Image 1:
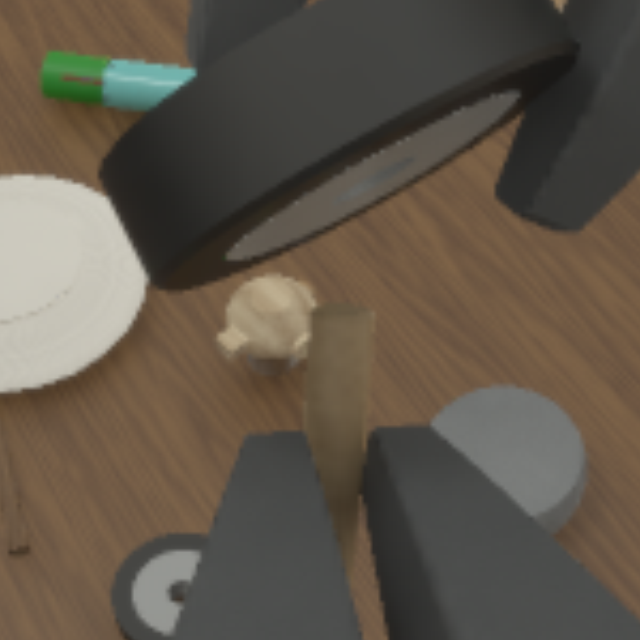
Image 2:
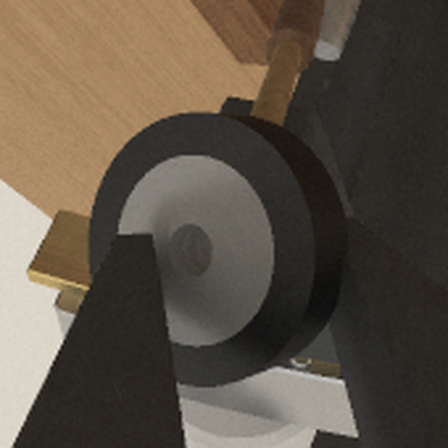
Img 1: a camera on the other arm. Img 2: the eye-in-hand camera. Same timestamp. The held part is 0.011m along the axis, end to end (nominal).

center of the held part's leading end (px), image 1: (374, 180)
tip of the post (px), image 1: (343, 309)
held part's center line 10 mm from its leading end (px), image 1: (321, 86)
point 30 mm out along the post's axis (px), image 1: (357, 6)
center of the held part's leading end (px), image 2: (231, 245)
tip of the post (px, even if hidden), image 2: (255, 149)
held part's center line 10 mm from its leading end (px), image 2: (195, 250)
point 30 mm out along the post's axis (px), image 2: (221, 242)
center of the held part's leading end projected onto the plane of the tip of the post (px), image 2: (246, 202)
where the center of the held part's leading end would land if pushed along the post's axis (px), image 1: (364, 335)
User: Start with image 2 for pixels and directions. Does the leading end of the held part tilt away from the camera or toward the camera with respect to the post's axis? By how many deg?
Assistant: away, 17 degrees
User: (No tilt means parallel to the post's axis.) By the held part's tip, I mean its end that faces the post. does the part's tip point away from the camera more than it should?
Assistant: yes
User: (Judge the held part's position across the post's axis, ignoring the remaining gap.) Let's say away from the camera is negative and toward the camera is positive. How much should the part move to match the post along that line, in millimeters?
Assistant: +10.8 mm
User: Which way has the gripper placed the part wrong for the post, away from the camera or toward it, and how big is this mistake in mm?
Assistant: Away from the camera, 10.8 mm.
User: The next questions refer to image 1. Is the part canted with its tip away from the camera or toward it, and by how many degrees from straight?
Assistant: Tip toward the camera, 16°
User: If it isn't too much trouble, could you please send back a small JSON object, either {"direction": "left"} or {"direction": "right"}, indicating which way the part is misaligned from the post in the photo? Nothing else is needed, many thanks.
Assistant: {"direction": "right"}
